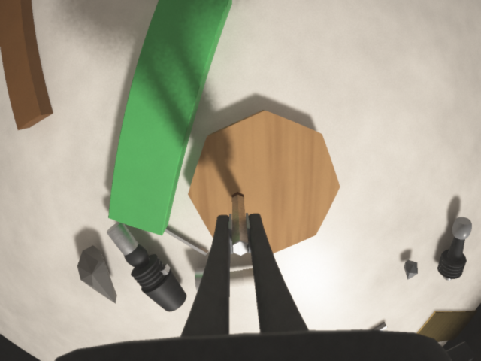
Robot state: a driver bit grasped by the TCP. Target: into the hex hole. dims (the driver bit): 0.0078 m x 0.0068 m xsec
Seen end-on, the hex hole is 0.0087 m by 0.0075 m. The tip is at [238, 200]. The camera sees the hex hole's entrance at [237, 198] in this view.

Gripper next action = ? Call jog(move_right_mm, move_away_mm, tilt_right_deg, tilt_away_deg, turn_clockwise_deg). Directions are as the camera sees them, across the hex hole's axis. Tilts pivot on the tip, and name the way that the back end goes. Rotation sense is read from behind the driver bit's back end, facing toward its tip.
jog(0.0, 0.0, 0, 0, 0)
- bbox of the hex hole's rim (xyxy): [231, 191, 244, 204]
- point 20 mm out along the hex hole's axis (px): [238, 211]
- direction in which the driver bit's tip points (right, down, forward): [-0.03, -0.30, 0.95]
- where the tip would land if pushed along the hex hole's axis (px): [237, 198]
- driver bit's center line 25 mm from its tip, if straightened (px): [238, 218]
